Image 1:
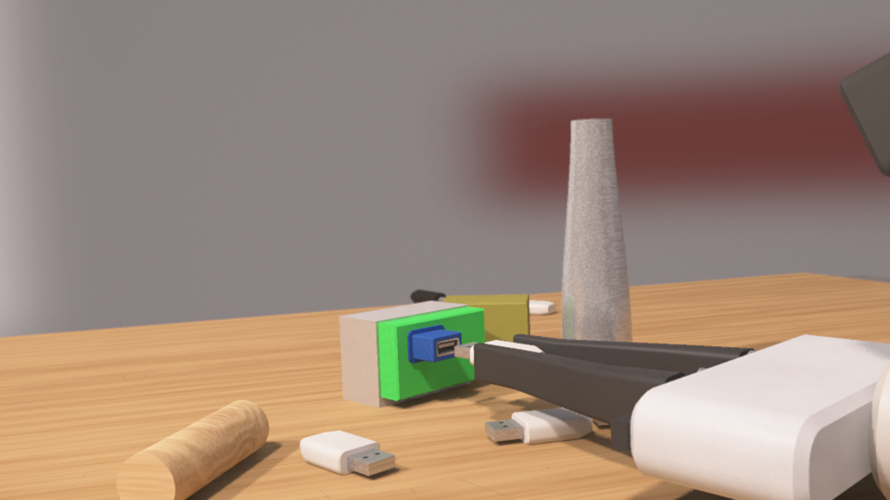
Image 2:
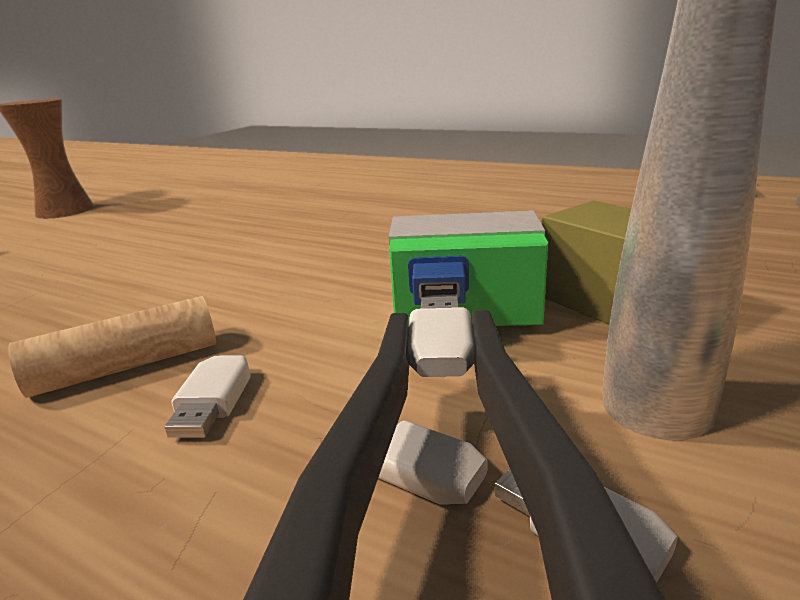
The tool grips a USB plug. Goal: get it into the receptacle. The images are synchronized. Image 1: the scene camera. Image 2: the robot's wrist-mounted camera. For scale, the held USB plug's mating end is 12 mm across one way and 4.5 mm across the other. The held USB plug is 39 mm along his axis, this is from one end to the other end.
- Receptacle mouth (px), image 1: [447, 347]
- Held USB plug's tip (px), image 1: [464, 349]
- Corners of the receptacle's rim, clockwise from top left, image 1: [437, 343], [457, 339], [458, 350], [437, 355]
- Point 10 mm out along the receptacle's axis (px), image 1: [464, 349]
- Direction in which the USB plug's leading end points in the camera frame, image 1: [-0.70, -0.04, 0.71]
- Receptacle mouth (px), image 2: [439, 290]
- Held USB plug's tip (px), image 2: [439, 302]
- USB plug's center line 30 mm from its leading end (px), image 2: [441, 349]
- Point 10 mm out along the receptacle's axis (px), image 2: [439, 303]
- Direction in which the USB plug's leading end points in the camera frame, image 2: [0.05, -0.44, 0.90]
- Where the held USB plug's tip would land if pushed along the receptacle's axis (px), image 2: [439, 290]
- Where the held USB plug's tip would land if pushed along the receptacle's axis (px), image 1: [447, 346]

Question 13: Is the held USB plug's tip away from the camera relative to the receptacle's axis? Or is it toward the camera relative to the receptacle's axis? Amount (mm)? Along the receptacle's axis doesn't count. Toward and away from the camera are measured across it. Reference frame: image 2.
Toward, 0.1 mm

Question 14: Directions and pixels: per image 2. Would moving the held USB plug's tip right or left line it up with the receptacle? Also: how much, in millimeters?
0.0 mm

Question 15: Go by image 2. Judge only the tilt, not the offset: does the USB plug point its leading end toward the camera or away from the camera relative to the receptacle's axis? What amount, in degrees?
0 deg
